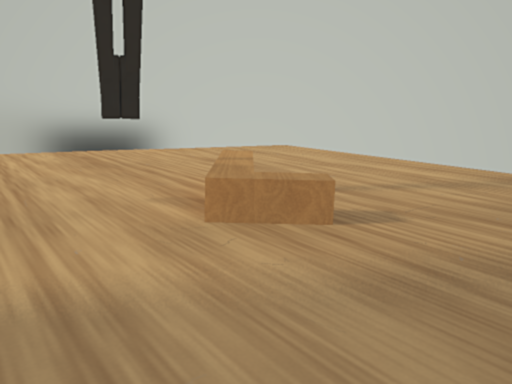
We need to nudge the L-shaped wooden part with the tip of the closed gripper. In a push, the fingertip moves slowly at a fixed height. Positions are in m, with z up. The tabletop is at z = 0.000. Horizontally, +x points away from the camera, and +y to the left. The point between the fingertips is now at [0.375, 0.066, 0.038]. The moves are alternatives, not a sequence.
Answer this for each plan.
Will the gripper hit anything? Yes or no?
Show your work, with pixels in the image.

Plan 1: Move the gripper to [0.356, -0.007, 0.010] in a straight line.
Path of the gripper's tip: [120, 118] to [266, 184]
Height above the table: 0.038 m to 0.010 m
After 0.059 m, a finger hits the L-shaped wooden part at [211, 167].
Answer: Yes

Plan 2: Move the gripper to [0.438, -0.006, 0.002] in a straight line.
Path of the gripper's tip: [120, 118] to [261, 175]
Height above the table: 0.038 m to 0.002 m
After 0.058 m, a finger hits the L-shaped wooden part at [225, 155].
Answer: Yes
